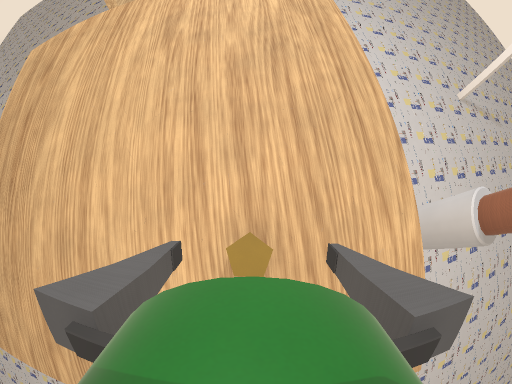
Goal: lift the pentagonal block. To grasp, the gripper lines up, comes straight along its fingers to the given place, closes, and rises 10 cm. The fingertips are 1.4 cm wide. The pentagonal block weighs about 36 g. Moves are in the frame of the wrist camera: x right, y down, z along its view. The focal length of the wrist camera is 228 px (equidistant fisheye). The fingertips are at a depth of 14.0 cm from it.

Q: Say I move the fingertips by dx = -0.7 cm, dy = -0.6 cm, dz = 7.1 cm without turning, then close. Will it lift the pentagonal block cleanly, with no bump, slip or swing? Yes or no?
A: No

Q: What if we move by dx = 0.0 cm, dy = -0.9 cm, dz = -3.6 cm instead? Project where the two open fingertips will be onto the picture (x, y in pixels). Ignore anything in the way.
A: (158, 249) and (348, 252)

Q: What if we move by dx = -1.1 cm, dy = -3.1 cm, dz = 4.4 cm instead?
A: (184, 200) and (298, 202)

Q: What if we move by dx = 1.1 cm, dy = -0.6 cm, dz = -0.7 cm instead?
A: (194, 245) and (347, 245)

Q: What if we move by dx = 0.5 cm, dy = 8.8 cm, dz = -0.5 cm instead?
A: (198, 360) and (323, 360)
